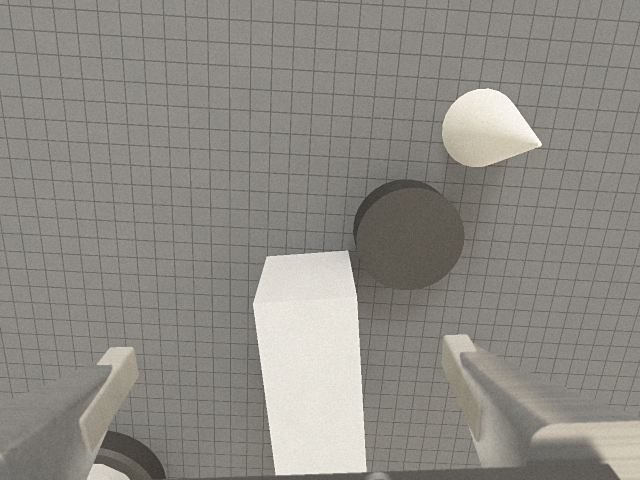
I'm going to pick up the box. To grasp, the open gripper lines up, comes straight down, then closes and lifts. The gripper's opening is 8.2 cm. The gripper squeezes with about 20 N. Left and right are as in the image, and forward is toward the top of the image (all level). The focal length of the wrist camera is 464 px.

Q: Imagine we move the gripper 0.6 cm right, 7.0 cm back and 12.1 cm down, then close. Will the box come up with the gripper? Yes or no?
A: Yes
